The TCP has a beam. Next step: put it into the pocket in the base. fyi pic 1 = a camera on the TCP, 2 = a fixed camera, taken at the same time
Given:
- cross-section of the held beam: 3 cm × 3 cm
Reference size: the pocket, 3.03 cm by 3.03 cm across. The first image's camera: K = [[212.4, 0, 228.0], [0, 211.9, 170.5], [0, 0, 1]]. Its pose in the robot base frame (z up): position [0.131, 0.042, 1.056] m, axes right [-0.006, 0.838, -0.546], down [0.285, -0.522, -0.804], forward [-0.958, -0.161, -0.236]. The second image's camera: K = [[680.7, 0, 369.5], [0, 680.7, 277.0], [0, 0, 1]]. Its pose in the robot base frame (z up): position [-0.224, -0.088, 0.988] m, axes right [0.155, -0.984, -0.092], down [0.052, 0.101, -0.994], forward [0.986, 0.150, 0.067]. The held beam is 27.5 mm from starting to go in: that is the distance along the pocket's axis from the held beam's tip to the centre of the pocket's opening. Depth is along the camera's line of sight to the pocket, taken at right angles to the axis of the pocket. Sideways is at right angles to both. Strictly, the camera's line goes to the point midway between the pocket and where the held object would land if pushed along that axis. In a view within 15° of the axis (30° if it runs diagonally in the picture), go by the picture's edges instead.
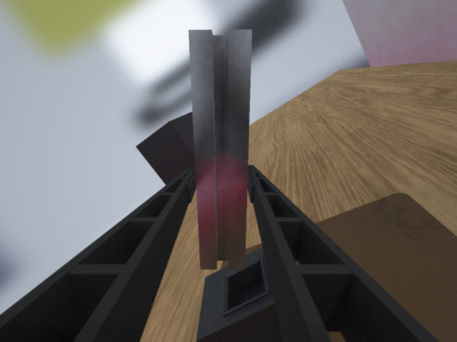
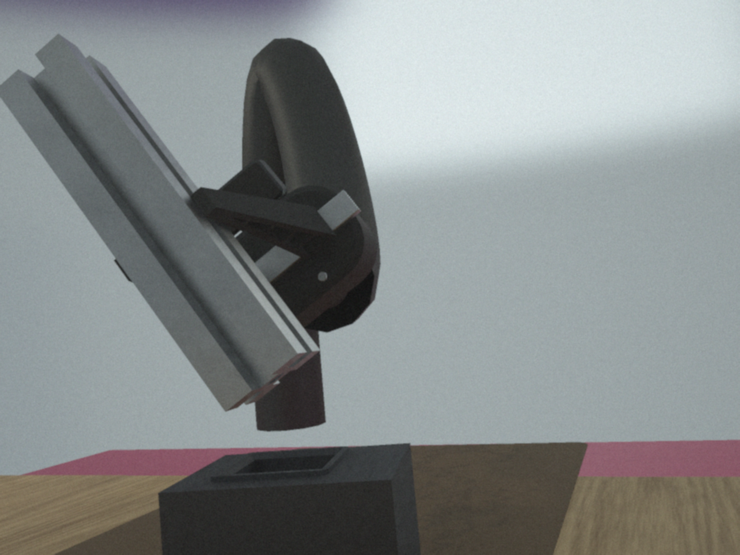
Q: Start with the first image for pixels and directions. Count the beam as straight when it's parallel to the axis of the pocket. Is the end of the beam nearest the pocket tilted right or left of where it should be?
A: left
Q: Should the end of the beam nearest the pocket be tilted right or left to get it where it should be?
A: right
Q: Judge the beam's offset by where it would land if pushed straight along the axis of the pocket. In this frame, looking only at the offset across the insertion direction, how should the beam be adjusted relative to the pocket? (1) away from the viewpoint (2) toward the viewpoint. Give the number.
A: 2
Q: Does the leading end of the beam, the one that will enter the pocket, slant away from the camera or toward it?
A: away
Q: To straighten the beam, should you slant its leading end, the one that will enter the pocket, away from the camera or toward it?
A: toward
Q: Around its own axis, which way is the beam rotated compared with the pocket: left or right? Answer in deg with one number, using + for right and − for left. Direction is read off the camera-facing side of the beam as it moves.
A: 0.0
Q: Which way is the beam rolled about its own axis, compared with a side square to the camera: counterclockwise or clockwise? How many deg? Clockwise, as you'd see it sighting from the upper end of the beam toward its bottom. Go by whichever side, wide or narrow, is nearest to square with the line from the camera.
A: Clockwise, 1.7°
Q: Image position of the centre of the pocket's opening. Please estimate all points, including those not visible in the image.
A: [243, 282]
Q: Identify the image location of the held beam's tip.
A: [223, 254]
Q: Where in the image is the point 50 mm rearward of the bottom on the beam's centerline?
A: [222, 192]
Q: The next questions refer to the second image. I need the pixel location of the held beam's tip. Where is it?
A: [275, 379]
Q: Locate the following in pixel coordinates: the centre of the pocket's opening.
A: [283, 460]
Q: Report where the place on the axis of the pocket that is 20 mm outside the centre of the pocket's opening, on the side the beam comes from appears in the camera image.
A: [279, 400]
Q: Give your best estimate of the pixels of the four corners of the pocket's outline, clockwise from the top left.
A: [224, 473], [255, 453], [336, 448], [317, 467]
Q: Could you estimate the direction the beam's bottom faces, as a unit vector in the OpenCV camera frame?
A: [0.61, 0.78, -0.16]
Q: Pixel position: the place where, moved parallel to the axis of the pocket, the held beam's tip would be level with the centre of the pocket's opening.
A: [282, 461]
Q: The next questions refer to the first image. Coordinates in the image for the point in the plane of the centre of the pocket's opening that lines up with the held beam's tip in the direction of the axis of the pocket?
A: [242, 279]
